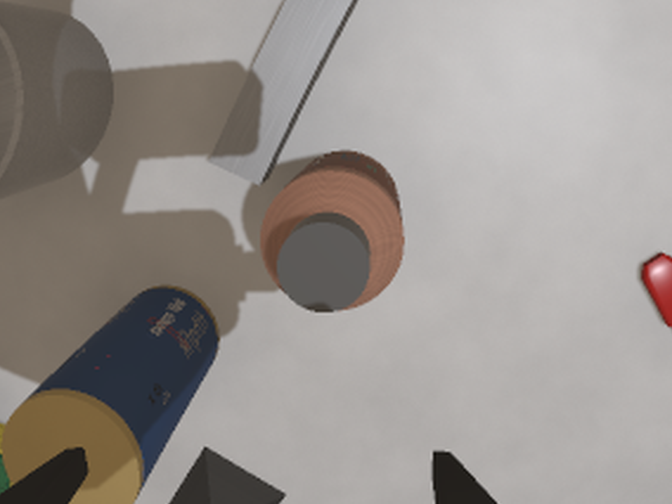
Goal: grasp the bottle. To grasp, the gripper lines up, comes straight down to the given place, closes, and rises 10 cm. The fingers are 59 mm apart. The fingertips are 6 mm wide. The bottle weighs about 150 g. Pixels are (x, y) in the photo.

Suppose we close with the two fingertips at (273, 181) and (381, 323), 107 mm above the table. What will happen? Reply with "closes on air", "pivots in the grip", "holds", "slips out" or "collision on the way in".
holds
